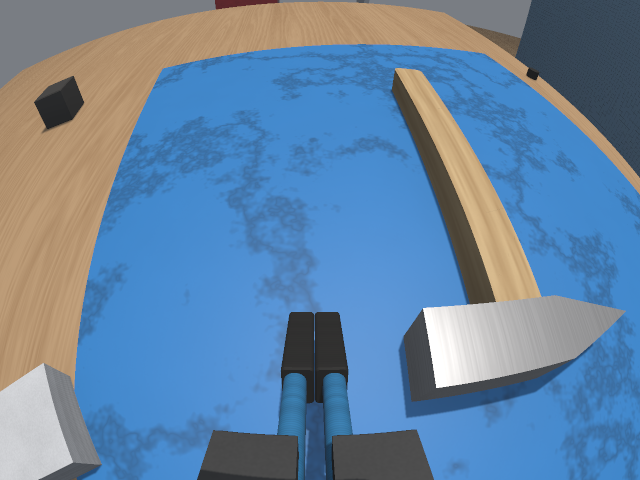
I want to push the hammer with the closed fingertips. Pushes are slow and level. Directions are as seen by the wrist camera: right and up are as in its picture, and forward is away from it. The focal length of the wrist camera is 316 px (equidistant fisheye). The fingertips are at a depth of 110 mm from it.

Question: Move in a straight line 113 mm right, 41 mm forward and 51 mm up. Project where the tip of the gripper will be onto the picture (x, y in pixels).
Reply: (519, 205)

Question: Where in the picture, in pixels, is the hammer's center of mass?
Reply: (506, 312)

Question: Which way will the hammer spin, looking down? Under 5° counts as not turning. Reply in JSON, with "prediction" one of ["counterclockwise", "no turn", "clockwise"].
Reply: {"prediction": "clockwise"}

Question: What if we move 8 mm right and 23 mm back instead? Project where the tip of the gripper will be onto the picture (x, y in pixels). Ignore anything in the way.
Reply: (341, 349)

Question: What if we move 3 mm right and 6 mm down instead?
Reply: (321, 342)
